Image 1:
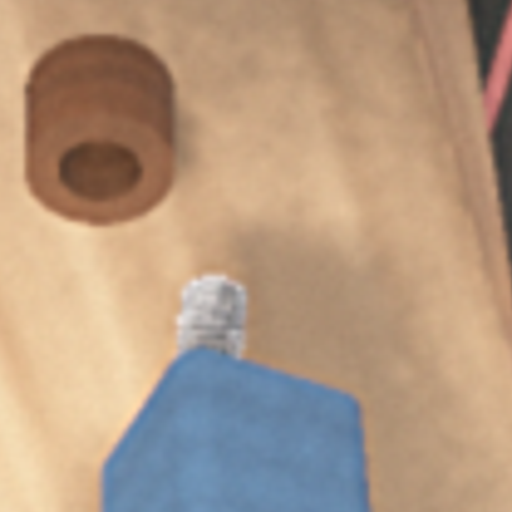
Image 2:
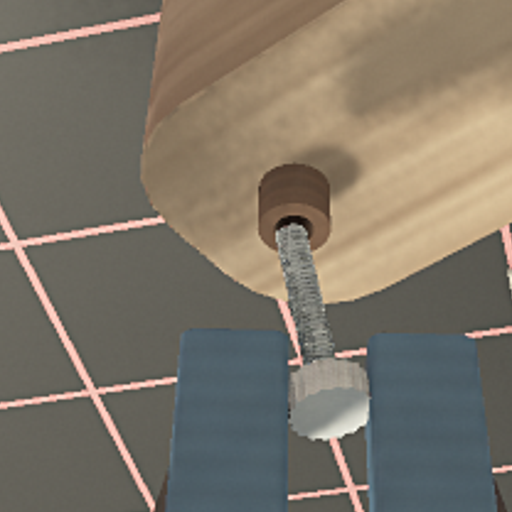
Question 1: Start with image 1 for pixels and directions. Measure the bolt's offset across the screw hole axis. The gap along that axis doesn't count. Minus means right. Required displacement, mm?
5.2 mm
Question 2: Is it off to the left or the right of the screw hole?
right
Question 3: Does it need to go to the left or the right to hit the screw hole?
left
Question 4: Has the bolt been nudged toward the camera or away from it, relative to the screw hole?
Away from it
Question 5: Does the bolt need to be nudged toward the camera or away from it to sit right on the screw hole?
Toward it
